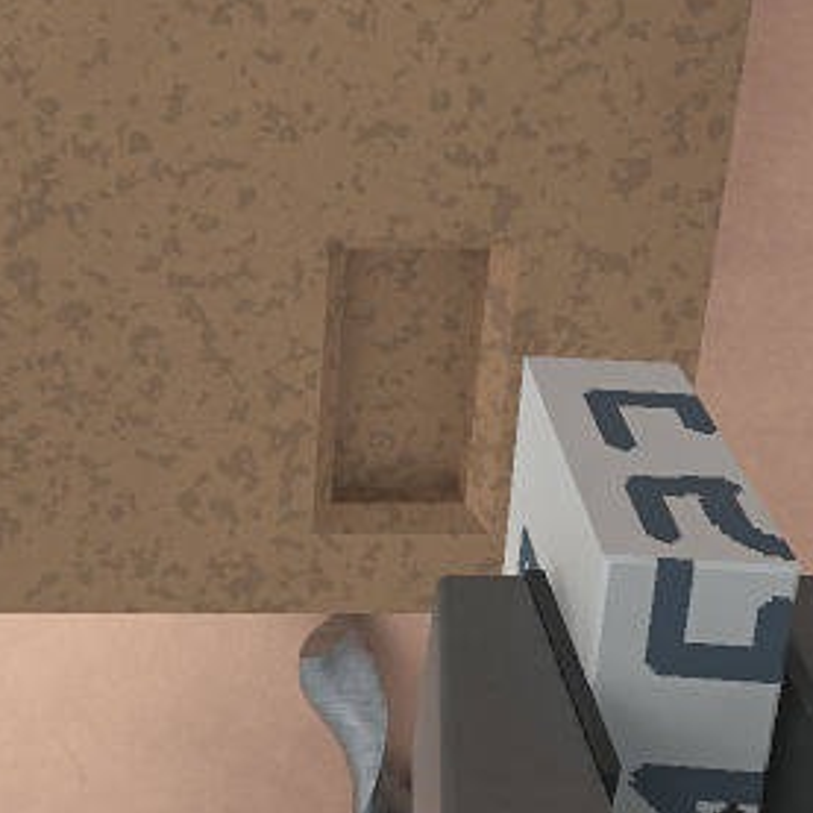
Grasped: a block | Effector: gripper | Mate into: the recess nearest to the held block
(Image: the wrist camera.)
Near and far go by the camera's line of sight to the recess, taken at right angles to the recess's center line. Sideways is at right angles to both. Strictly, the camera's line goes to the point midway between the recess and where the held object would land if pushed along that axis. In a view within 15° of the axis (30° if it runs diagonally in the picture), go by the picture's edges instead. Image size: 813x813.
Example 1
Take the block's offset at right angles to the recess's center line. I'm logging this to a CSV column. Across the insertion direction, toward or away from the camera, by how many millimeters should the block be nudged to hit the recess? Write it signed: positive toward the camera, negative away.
-5.9
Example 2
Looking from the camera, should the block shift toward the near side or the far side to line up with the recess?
Far side
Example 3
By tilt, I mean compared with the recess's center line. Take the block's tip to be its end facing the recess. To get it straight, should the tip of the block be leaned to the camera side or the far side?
Lean it 5° to the camera side.
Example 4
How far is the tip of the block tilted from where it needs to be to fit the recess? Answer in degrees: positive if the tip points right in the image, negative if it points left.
+5°
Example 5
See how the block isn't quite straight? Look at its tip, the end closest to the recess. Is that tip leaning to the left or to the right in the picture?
Right
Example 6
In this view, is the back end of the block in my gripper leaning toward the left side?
Yes
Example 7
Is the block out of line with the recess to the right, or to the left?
right
